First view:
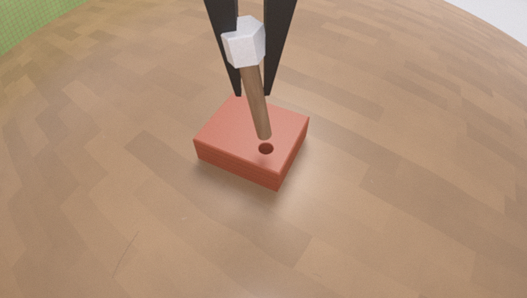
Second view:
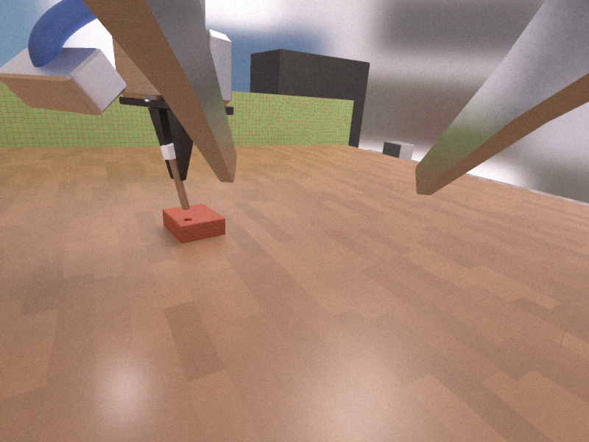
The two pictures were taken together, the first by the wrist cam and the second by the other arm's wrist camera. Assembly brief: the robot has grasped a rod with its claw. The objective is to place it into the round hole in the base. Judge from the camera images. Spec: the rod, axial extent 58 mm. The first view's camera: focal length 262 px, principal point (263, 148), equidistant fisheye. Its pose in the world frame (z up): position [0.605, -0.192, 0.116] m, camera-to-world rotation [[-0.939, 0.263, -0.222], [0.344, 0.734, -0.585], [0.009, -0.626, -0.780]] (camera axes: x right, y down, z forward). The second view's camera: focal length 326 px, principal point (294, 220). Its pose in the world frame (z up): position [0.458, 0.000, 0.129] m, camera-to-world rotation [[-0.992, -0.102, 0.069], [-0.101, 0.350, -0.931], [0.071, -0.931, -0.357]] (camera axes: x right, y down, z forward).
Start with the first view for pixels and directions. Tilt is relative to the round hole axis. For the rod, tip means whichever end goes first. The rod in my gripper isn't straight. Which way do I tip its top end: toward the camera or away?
Away from the camera.
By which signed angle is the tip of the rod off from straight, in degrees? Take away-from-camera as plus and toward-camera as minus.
+8.1°
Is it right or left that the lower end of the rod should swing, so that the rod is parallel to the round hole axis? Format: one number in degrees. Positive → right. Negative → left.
-7.7
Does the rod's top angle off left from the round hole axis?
yes
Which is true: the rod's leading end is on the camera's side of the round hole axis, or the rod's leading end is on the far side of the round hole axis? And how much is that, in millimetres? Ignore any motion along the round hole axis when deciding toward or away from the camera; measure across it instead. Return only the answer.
0.5 mm to the camera's side
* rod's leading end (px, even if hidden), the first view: (264, 135)
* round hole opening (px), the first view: (265, 148)
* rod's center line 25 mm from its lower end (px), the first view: (256, 98)
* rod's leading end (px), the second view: (186, 208)
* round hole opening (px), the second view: (187, 219)
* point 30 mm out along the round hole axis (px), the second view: (186, 187)
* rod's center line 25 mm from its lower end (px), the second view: (179, 182)
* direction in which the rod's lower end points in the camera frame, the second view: [0.11, 0.90, 0.41]
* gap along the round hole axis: 10.2 mm
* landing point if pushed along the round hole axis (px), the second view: (186, 219)
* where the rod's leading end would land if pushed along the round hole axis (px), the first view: (264, 148)
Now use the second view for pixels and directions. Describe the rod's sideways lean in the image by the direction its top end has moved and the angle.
Left, 11.2°
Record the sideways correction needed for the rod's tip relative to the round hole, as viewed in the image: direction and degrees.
Left, 11.2°
